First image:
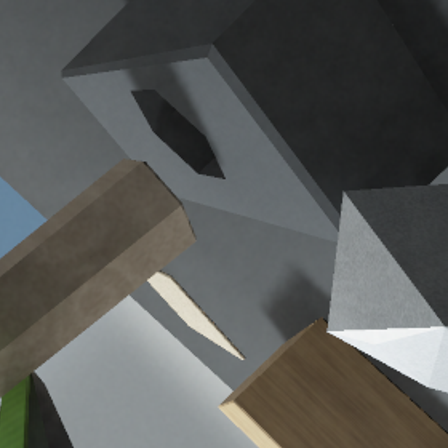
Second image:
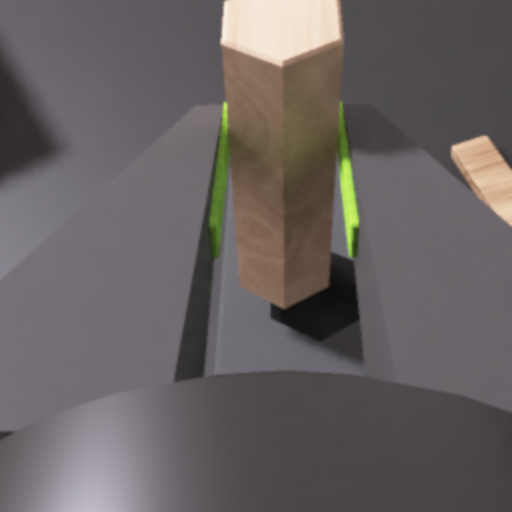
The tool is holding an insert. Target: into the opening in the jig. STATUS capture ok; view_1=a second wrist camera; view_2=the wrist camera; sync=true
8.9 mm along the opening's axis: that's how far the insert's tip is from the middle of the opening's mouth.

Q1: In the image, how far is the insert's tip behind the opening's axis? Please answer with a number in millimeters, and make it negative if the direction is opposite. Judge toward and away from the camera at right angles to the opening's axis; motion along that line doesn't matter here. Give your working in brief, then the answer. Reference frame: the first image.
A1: The first image: tip at (161, 197), opening at (177, 134)
The second image: tip at (284, 267), opening at (319, 291)
Let g be the gap along the axis, d the offset away from the first image's camera, and s the offset downward in the first image
s ≈ 5.9 mm
In the first image it looks 9.1 mm out along the axis: 0.97 g + 0.26 d - 0.01 s = 9.1
In the second image it looks 5.7 mm out along the axis: 0.56 g + 0.81 d - 0.18 s = 5.7
Solving: g = 8.8 mm, d = 2.2 mm
Answer: 2.2
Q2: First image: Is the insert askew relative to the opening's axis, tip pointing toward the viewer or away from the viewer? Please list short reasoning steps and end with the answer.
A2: If it were straight, the insert would be seen about 79° from end-on
It's seen about 77° from end-on
Its back end leans 79 - 77 = 2° toward the viewer, so its tip points away from the viewer
Answer: Away
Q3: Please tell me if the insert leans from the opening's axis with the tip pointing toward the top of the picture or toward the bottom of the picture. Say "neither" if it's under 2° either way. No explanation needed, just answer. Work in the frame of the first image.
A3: Down
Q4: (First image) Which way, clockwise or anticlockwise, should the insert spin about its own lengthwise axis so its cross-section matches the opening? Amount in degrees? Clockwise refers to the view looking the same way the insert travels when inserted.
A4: Clockwise, 1°
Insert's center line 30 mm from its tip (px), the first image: (29, 304)
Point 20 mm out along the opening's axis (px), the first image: (94, 217)
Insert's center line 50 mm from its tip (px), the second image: (282, 77)
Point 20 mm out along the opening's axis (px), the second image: (310, 232)
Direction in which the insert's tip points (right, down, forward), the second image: [0.02, 0.70, 0.72]
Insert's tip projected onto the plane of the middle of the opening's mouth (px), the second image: (288, 292)
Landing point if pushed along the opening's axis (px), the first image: (198, 161)
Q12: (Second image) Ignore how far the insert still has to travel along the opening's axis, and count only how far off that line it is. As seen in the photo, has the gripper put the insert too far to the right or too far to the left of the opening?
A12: It has put it too far to the left.
